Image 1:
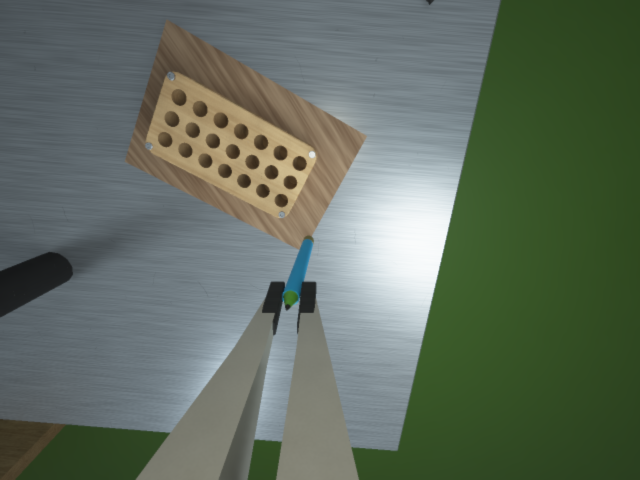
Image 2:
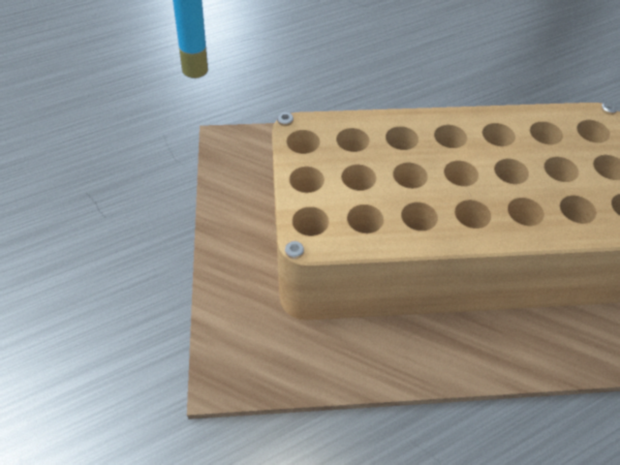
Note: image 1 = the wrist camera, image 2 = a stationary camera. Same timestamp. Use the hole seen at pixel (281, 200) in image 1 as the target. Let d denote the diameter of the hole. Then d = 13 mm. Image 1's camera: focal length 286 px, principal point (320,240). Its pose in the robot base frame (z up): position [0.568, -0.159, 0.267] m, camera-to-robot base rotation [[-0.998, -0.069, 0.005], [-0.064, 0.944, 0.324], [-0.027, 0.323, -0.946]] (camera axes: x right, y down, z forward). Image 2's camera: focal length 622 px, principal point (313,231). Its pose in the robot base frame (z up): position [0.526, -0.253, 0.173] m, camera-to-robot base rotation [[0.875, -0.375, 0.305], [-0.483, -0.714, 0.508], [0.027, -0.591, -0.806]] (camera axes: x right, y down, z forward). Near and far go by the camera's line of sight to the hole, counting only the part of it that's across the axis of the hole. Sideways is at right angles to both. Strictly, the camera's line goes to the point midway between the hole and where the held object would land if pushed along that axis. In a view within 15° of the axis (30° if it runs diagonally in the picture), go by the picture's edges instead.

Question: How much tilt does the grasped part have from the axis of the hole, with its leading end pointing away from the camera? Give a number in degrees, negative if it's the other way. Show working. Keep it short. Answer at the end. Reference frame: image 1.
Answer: If it were straight, the grasped part would be seen about 19° from end-on
It's seen about 18° from end-on
Its rear end leans 19 - 18 = 1° closer to the camera, so its leading end points farther from the camera
So: 1

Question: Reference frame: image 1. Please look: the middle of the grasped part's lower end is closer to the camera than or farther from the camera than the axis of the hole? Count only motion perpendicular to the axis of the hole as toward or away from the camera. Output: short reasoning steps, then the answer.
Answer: Image 1: leading end at (308,240), hole at (281,200)
Image 2: leading end at (195,71), hole at (303,141)
Let g be the gap along the axis, d the offset away from image 1's camera, and s the offset to the right in image 1
s ≈ 37.6 mm
In image 1 it looks 12.3 mm out along the axis: 0.25 g + 0.93 d - 0.27 s = 12.3
In image 2 it looks 24.5 mm out along the axis: 0.7 g + 0.71 d - 0.11 s = 24.5
Solving: g = 22.6 mm, d = 18.1 mm
So: farther

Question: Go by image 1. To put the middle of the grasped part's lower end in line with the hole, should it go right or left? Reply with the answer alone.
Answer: left
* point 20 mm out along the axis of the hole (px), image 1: (277,204)
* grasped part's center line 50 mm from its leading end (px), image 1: (302,260)
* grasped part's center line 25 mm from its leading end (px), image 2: (188,12)
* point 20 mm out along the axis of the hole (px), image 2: (303,102)
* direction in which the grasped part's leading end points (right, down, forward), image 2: [-0.07, 0.58, 0.81]
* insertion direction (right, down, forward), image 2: [-0.03, 0.59, 0.81]
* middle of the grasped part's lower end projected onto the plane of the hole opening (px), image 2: (202,117)
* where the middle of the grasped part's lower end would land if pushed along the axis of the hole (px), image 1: (310,232)
